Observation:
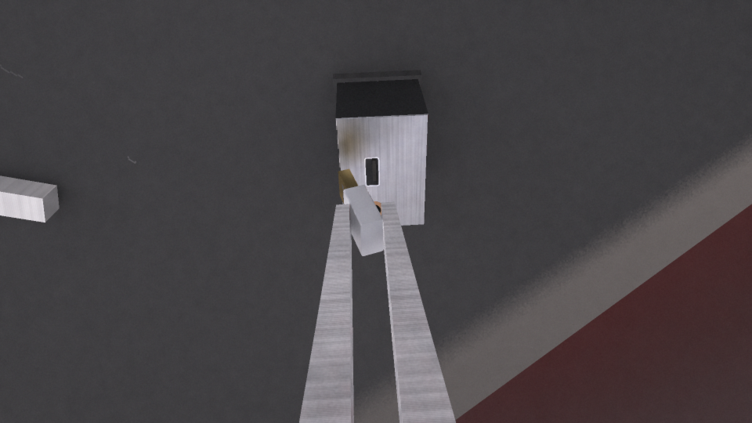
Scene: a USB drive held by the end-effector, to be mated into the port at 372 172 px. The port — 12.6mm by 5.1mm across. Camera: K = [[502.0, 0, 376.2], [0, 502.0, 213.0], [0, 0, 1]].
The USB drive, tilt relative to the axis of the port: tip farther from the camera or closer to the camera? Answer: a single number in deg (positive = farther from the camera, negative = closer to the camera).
-7
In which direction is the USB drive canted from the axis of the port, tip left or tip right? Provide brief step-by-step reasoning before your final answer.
Tip at (344,182)
30 mm back along its center line: (371,235)
If it were straight, that would be at (344,232)
The difference has a component of 26.8 px right
At about 3.03 px/mm, that's 26.8 / 3.03 = 8.8 mm
Its back end leans asin(8.8 / 30) = 17° that way, so its tip points left
Answer: Left
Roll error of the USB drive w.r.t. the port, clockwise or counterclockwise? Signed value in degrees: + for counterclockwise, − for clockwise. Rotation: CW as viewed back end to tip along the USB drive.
0
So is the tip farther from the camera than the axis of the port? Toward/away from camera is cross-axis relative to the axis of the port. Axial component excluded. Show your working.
Tip at (344,182), port at (372,172)
Gap along the axis ≈ 12.2 mm
Pushed straight in, it lands at (344,165)
Its miss has a component of 7.6 px closer to the camera
Scale that way ≈ 2.16 px/mm
Offset = 7.6 / 2.16 = 3.5 mm
Answer: No
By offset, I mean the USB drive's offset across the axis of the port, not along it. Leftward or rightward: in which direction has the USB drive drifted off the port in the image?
Leftward
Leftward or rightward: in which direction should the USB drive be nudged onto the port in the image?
Rightward
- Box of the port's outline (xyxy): [365, 158, 378, 185]
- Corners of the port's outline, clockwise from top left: (365,158), (378,158), (378,184), (366,185)
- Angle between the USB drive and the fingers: 18°
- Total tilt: 18°
